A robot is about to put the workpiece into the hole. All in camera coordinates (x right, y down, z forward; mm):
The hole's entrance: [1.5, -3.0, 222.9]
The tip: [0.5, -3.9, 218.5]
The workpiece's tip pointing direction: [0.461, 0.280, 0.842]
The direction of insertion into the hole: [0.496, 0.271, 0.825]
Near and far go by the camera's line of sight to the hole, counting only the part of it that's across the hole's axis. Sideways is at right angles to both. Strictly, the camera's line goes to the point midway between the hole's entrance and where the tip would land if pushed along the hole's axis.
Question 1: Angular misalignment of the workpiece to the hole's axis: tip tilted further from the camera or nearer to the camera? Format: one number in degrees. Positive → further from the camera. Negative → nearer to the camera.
2

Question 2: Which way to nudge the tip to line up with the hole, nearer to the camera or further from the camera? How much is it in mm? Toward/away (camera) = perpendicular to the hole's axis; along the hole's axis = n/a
1 mm further

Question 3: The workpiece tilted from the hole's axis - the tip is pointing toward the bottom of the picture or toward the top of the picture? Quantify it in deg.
1° down
